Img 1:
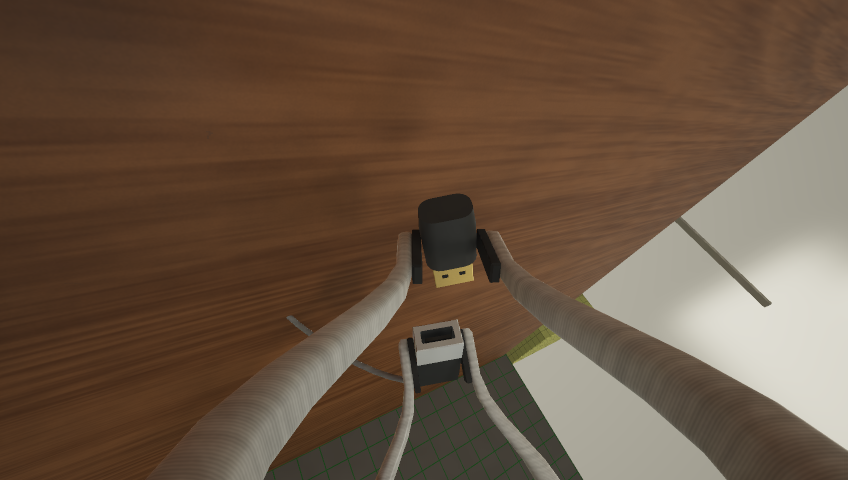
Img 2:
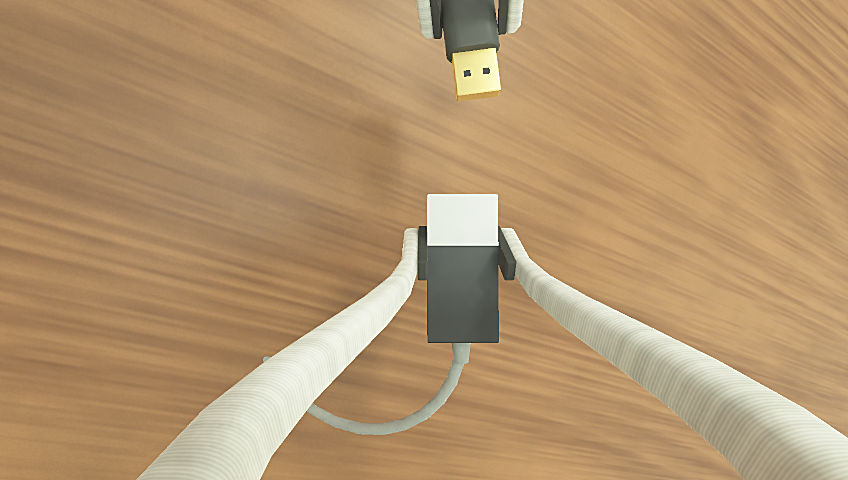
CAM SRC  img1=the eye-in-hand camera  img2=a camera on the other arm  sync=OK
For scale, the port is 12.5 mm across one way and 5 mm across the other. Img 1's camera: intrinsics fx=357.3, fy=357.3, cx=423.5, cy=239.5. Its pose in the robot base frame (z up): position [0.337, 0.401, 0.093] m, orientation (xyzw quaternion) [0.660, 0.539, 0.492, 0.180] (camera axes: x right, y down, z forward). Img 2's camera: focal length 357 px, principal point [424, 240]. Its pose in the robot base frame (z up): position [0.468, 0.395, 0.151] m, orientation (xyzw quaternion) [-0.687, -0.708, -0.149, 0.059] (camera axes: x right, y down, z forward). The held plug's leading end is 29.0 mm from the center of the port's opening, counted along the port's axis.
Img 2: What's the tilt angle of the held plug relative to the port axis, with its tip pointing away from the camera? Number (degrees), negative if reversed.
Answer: 1.1
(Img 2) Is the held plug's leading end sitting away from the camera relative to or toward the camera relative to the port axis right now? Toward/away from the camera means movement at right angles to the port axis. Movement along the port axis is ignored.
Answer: Away
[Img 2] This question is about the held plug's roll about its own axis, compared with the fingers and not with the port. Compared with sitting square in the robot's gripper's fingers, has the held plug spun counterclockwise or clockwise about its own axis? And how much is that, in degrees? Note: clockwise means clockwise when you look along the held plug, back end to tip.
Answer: 7.0° counterclockwise
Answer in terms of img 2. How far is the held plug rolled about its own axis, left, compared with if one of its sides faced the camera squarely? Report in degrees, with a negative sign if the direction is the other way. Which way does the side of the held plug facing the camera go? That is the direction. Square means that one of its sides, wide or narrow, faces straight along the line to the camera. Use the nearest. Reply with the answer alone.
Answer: -9.8
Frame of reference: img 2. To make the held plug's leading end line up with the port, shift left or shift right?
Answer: Left
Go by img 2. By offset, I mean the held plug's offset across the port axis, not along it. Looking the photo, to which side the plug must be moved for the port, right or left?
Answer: Left
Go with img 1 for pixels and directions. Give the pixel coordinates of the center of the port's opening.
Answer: [437, 334]
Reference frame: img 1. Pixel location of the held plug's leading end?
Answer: [453, 278]
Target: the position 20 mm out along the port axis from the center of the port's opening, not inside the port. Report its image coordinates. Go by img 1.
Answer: [438, 307]
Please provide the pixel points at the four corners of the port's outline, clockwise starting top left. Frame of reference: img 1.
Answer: [419, 331], [452, 325], [455, 338], [422, 344]
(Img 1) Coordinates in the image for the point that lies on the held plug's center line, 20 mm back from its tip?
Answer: [448, 239]
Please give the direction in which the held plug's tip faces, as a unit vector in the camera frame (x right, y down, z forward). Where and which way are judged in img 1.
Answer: [0.13, 0.63, 0.77]
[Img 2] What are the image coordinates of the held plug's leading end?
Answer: [478, 96]
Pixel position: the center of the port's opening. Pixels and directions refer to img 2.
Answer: [460, 196]
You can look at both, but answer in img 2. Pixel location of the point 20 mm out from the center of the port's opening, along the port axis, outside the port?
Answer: [460, 122]
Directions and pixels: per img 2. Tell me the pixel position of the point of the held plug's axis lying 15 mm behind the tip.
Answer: [471, 43]
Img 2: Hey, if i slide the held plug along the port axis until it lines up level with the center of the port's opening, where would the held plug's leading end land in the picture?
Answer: [478, 199]
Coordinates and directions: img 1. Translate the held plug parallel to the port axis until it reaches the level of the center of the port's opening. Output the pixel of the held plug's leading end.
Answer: [449, 322]
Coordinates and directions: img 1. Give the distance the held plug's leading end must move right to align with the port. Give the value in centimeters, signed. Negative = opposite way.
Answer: -0.42
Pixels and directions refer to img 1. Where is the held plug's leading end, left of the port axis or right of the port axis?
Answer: Right
